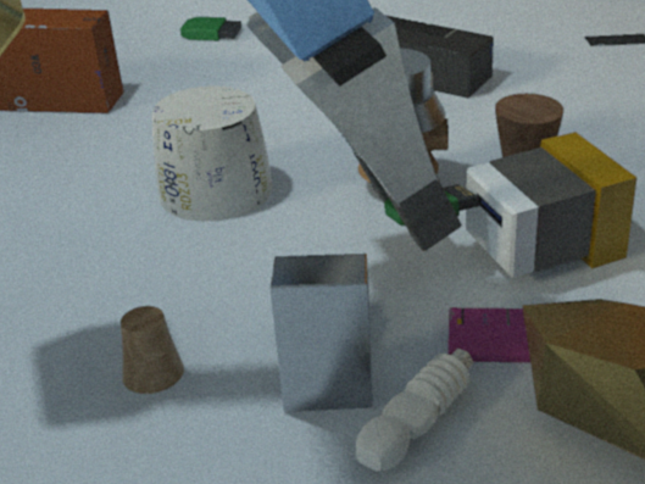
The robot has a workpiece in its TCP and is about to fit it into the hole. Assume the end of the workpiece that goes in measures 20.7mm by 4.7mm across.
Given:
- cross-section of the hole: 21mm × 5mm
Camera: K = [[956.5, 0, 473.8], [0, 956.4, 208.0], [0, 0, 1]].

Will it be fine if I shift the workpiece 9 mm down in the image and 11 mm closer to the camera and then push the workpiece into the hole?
No. Turn the workpiece 14° clockwise, as seen from its back end. Then make that move, and guide it straight in.
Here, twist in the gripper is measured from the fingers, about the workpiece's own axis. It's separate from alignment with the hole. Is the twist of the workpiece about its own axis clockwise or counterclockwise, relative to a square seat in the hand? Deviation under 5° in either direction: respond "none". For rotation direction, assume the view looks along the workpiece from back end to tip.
Counterclockwise
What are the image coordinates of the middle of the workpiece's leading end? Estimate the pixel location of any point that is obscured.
(468, 194)
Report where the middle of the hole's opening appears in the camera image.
(489, 210)
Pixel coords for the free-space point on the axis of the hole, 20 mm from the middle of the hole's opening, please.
(448, 222)
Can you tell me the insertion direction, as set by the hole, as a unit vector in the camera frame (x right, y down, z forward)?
[0.87, -0.24, 0.42]
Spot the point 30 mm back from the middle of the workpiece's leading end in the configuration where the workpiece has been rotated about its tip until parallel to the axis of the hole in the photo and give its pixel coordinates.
(406, 211)
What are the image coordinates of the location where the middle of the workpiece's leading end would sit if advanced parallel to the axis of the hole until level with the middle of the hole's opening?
(473, 193)
